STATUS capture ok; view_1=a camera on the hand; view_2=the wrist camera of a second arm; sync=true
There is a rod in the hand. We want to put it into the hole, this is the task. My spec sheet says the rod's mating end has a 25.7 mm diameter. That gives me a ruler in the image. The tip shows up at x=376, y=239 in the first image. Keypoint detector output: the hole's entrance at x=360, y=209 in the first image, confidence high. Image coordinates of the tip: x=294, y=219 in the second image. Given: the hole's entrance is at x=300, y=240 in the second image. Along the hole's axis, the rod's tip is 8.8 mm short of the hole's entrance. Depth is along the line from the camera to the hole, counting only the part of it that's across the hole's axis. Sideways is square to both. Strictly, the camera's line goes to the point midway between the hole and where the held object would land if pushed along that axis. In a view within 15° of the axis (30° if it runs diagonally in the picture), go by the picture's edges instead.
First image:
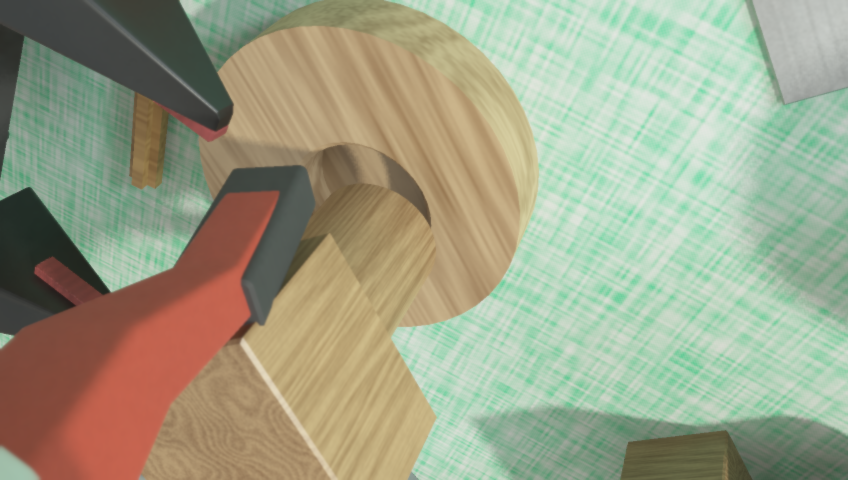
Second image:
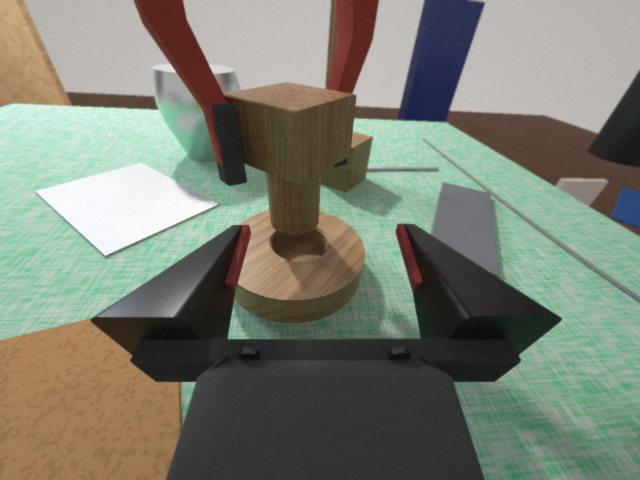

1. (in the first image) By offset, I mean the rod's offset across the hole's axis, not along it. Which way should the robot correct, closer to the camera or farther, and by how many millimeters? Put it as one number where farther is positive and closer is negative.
+3.8 mm
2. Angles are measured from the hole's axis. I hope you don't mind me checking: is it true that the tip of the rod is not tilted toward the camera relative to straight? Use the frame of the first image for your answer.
Yes
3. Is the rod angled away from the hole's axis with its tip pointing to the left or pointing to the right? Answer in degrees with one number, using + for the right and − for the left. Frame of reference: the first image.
1
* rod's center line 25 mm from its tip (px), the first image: x=321, y=313
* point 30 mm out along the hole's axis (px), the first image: x=295, y=295
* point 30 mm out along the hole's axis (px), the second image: x=301, y=190
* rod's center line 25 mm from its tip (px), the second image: x=293, y=176
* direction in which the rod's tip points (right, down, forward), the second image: [-0.03, 0.77, 0.63]
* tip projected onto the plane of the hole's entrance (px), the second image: x=294, y=233
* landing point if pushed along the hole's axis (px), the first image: x=392, y=215
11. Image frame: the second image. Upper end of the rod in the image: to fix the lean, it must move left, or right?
right
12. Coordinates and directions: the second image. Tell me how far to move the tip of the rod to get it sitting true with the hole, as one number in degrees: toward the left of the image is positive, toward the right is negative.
2°
